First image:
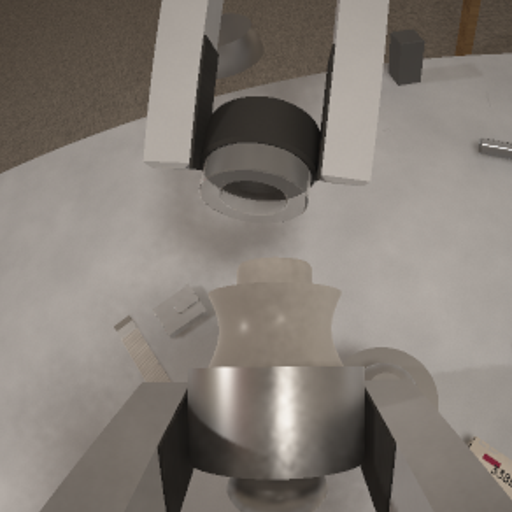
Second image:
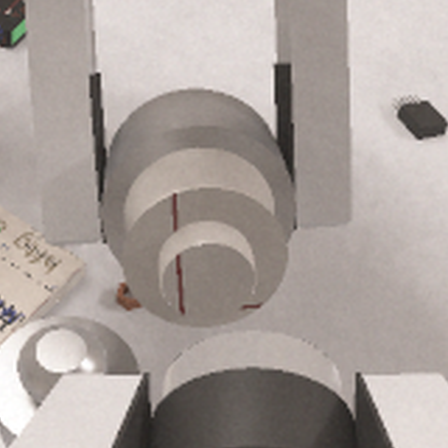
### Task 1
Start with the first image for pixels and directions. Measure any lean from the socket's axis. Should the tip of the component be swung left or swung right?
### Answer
It should be swung right.

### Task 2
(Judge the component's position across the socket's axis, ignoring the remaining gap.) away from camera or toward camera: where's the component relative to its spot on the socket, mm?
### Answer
toward camera, 5.9 mm

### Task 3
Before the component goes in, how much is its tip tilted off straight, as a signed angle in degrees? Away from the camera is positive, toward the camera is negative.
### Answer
-7.0°

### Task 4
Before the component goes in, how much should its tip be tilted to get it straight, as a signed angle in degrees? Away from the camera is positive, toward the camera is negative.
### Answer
+7.0°

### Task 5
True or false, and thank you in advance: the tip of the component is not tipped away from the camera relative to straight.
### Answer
True

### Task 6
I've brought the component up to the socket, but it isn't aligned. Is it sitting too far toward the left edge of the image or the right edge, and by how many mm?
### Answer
The right edge, 7.7 mm

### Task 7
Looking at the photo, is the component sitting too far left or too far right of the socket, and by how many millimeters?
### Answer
Too far right, 7.7 mm

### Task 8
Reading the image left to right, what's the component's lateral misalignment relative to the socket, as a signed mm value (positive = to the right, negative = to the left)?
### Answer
+7.7 mm
